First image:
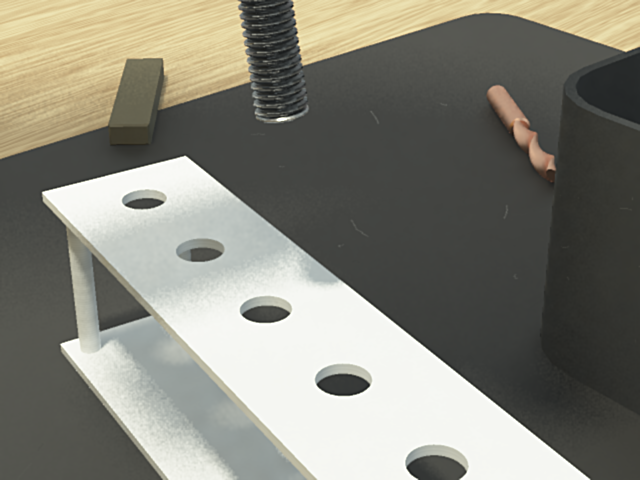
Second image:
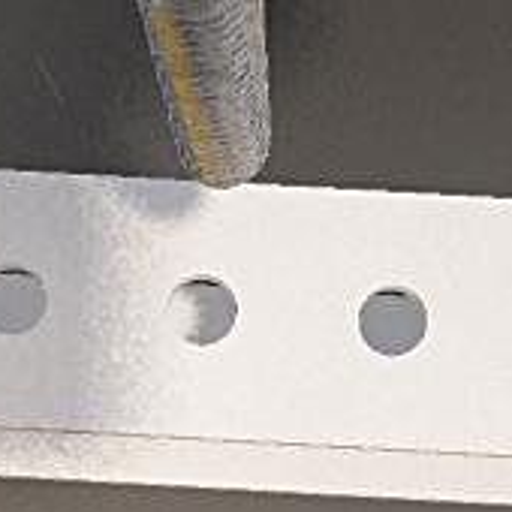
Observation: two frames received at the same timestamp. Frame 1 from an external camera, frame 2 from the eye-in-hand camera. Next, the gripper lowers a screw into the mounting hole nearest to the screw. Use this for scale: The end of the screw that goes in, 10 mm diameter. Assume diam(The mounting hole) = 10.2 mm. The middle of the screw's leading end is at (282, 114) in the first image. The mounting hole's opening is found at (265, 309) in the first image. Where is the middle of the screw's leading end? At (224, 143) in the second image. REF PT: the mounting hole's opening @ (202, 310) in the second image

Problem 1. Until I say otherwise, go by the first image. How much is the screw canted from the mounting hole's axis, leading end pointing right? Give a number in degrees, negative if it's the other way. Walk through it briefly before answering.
Leading end at (282, 114)
10 mm back along its center line: (274, 60)
If it were straight, that would be at (281, 61)
The difference has a component of 7.2 px left
At about 5.69 px/mm, that's 7.2 / 5.69 = 1.3 mm
Its top leans asin(1.3 / 10) = 7° that way, so its leading end points right
Answer: +7

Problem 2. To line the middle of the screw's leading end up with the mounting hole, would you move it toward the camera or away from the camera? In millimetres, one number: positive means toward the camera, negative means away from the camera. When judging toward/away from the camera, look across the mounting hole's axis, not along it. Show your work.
The first image: leading end at (282, 114), mounting hole at (265, 309)
The second image: leading end at (224, 143), mounting hole at (202, 310)
Let g be the gap along the axis, d the offset away from the first image's camera, and s the offset to the right in the first image
s ≈ 4.0 mm
In the first image it looks 34.8 mm out along the axis: 0.85 g + 0.53 d - 0.01 s = 34.8
In the second image it looks 0.0 mm across the axis (right is positive): -0.91 d + 0.42 s = 0.0
Solving: g = 39.8 mm, d = 1.8 mm
Answer: +1.8

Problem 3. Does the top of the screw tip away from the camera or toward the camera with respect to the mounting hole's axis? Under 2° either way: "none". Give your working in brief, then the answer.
Leading end at (282, 114)
10 mm back along its center line: (274, 60)
If it were straight, that would be at (281, 61)
The difference has a component of 1.6 px away from the camera
At about 2.04 px/mm, that's 1.6 / 2.04 = 0.8 mm
Its top leans asin(0.8 / 10) = 5° that way, so its leading end points toward the camera
Answer: Away

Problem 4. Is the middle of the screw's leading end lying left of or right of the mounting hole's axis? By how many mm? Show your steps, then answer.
Leading end at (282, 114), mounting hole at (265, 309)
Gap along the axis ≈ 39.8 mm
Pushed straight in, it lands at (286, 303)
Its miss has a component of 20.6 px right
Scale that way ≈ 5.17 px/mm
Offset = 20.6 / 5.17 = 4.0 mm
Answer: 4.0 mm right
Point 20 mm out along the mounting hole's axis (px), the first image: (263, 217)
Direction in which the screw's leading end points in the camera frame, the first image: [0.13, 0.90, 0.41]
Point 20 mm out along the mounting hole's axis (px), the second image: (209, 256)
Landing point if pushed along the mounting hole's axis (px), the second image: (206, 279)
